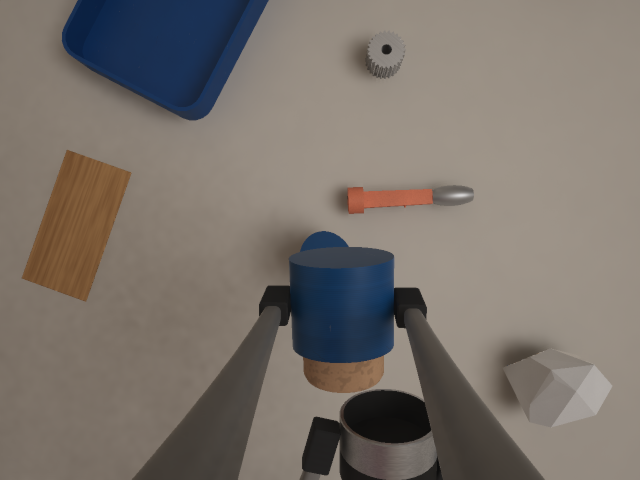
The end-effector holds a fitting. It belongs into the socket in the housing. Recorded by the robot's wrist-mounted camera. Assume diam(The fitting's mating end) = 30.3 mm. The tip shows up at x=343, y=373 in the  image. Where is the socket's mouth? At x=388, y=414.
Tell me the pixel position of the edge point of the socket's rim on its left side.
x=343, y=412

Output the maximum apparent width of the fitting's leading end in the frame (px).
76

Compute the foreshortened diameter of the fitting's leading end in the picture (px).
36

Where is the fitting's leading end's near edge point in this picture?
x=341, y=393

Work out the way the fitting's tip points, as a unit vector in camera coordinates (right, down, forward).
[0.03, 0.98, 0.21]

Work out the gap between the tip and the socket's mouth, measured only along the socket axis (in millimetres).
10.5

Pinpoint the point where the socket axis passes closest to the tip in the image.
x=389, y=388

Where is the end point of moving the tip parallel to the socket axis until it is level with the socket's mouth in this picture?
x=343, y=398

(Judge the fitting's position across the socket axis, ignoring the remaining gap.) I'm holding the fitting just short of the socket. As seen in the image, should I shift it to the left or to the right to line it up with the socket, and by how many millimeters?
To the right, 16.7 mm

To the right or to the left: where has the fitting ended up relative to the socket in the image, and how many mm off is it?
To the left, 16.7 mm

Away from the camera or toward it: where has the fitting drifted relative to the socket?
Away from it

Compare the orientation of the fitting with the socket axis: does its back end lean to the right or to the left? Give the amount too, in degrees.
1° left
